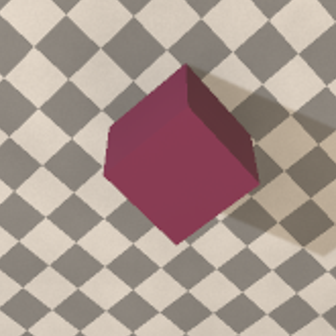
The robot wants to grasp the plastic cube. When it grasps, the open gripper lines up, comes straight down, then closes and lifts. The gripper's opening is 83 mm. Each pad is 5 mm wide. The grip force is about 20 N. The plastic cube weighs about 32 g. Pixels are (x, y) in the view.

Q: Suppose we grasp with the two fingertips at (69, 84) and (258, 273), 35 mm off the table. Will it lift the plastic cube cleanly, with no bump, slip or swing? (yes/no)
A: no
